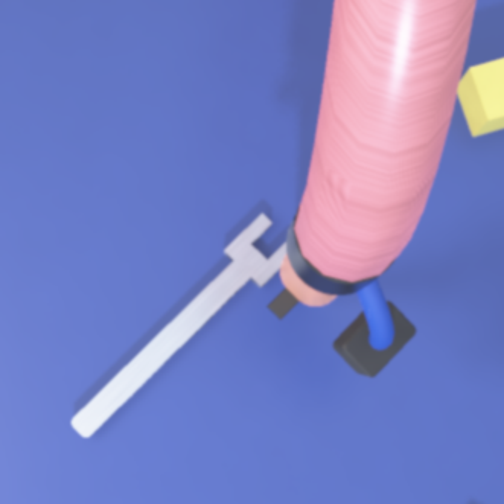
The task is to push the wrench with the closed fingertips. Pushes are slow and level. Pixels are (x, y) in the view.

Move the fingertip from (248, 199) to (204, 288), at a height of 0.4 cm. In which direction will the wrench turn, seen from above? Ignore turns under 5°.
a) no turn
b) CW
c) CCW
a
